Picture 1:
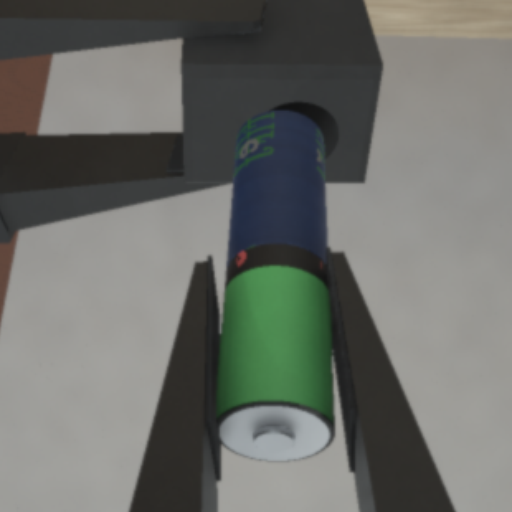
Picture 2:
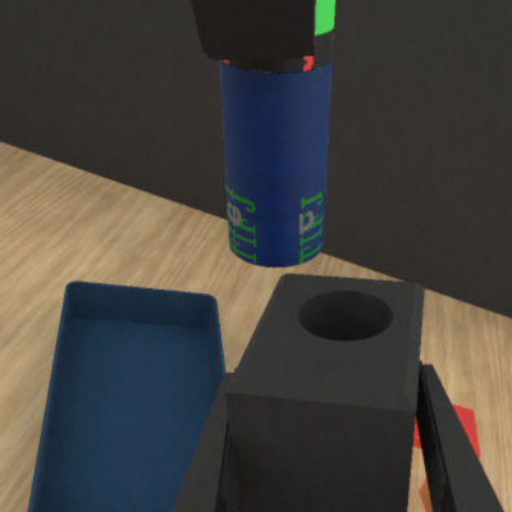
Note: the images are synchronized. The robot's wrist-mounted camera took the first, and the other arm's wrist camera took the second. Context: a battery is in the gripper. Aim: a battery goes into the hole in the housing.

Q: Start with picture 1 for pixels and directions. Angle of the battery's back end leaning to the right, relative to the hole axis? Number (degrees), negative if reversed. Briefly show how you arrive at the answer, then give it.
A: Tip at [280, 142]
50 mm back along its center line: [275, 348]
If it were straight, that would be at [299, 336]
The difference has a component of 25.6 px to the left
At about 6.18 px/mm, that's 25.6 / 6.18 = 4.1 mm
Its back end leans asin(4.1 / 50) = 5° that way, so its tip points to the right
So: -5

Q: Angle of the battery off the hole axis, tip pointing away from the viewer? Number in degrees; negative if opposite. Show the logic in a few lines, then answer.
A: Tip at [280, 142]
50 mm back along its center line: [275, 348]
If it were straight, that would be at [299, 336]
The difference has a component of 10.8 px away from the viewer
At about 3.87 px/mm, that's 10.8 / 3.87 = 2.8 mm
Its back end leans asin(2.8 / 50) = 3° that way, so its tip points toward the viewer
So: -3

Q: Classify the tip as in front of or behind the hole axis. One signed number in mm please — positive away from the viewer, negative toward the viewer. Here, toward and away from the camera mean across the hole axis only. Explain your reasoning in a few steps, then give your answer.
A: Picture 1: tip at [280, 142], hole at [295, 136]
Picture 2: tip at [276, 244], hole at [345, 314]
Let g be the gap along the axis, d the offset away from picture 1's camera, and s the offset to the right in picture 1
s ≈ -3.7 mm
In picture 1 it looks 0.8 mm out along the axis: 0.62 g + 0.78 d + 0.01 s = 0.8
In picture 2 it looks 13.6 mm out along the axis: 0.85 g + 0.01 d + 0.53 s = 13.6
Solving: g = 18.5 mm, d = -13.6 mm
So: -13.6

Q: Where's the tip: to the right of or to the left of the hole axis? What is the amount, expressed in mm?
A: Left, 3.7 mm
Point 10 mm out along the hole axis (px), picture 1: [299, 164]
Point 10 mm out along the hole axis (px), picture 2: [345, 273]
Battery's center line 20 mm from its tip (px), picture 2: [276, 146]
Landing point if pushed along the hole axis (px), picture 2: [280, 323]
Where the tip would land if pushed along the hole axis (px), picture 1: [274, 91]
